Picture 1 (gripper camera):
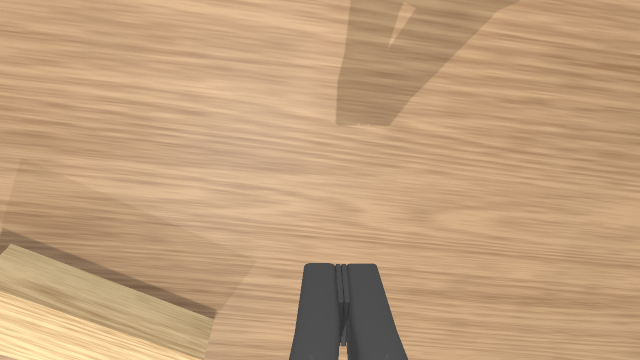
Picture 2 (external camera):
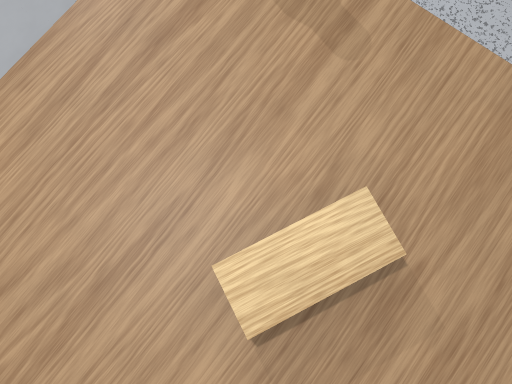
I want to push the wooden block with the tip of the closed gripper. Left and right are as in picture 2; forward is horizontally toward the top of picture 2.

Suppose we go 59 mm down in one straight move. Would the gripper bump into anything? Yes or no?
No
